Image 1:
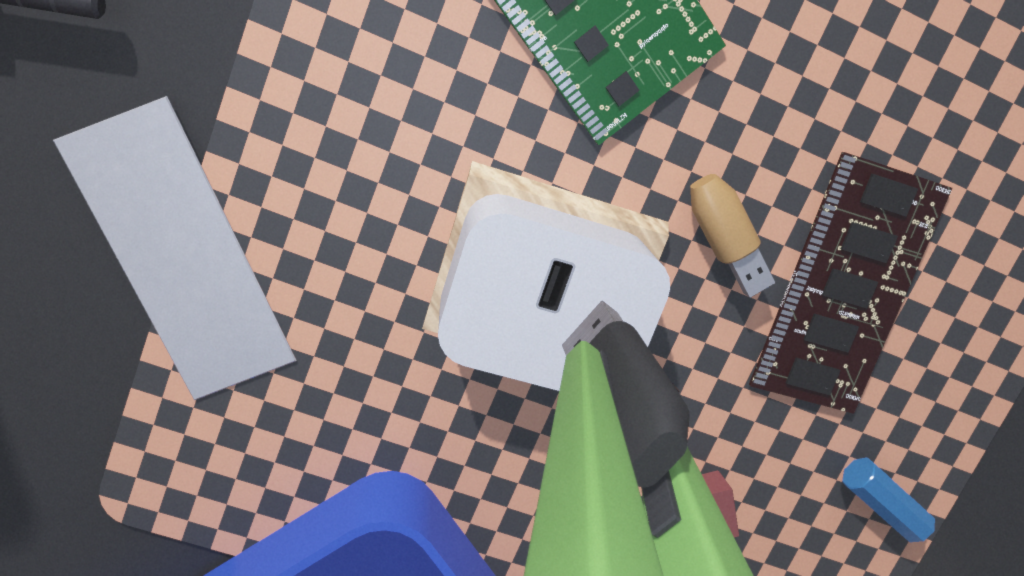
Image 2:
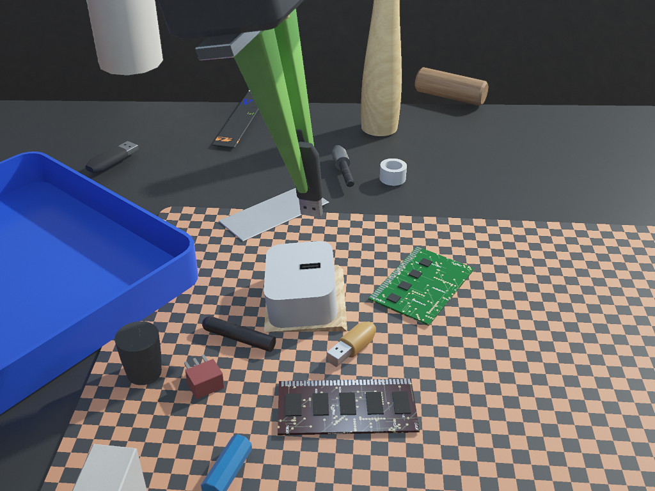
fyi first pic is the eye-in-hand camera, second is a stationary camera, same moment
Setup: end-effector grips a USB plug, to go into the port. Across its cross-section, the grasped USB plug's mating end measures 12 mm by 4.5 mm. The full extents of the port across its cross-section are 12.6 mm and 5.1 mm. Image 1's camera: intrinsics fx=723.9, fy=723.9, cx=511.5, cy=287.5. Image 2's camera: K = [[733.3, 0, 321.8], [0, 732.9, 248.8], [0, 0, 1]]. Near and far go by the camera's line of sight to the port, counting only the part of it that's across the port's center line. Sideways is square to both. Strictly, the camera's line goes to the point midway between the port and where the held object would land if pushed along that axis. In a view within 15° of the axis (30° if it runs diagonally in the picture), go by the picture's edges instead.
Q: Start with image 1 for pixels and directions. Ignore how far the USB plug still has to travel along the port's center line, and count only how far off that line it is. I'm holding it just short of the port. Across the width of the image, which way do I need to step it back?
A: To the left.
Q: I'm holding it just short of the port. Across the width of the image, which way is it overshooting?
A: To the right.
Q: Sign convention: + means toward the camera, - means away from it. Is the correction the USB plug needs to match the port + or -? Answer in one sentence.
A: The correction is -.
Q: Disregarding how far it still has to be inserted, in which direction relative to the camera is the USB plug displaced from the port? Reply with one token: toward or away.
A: toward
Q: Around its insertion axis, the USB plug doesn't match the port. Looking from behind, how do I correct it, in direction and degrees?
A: Counter-clockwise by 22°
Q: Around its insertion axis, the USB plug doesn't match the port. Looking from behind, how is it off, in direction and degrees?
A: Clockwise by 22°
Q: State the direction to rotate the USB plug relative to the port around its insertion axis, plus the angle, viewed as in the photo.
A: counterclockwise, 22°
